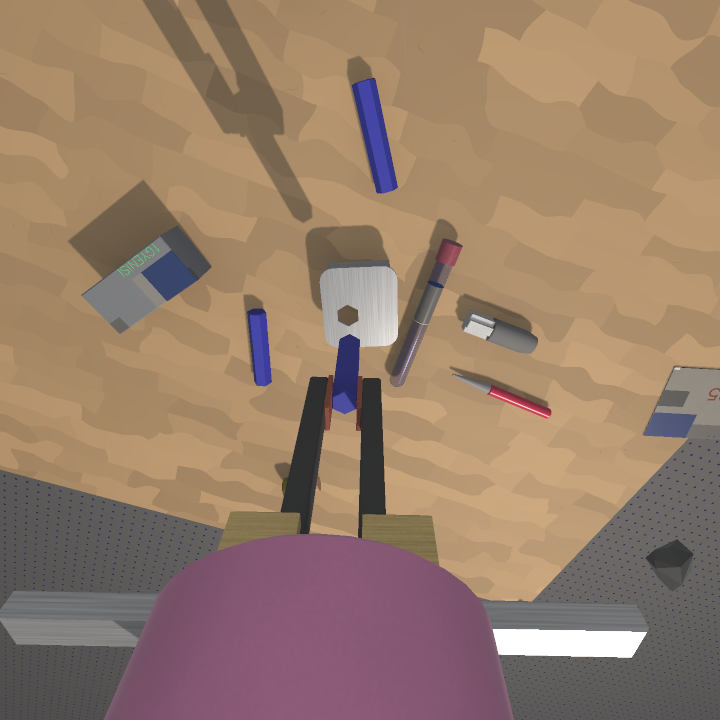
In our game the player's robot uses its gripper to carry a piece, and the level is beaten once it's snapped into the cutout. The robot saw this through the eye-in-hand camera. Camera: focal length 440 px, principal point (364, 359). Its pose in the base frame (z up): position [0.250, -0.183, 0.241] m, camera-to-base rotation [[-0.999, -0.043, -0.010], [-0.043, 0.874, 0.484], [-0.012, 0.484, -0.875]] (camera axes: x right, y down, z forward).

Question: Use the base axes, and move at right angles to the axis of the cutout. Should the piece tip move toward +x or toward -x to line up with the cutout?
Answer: +x

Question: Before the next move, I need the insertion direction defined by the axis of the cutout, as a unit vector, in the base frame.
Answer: [0.00, 0.00, -1.00]

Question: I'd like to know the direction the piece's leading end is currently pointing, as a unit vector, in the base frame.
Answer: [0.00, -0.02, -1.00]

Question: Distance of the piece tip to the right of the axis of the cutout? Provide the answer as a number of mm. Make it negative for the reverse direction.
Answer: 2.4

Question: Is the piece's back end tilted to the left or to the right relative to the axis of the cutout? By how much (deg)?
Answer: 0°

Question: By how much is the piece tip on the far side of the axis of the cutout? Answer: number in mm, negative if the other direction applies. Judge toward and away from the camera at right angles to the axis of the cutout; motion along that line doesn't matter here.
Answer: -0.8

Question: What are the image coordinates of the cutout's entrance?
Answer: (347, 315)

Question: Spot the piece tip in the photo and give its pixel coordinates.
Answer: (349, 344)

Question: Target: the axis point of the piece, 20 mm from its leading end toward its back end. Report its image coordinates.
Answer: (347, 365)

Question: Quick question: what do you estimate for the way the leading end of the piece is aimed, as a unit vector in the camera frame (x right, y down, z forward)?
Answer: [0.01, -0.50, 0.87]

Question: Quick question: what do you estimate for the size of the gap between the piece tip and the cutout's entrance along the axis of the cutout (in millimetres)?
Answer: 35.3

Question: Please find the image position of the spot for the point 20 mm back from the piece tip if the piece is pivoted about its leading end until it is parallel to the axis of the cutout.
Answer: (347, 364)

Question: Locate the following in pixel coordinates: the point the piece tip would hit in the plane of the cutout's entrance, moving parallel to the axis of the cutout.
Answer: (352, 314)
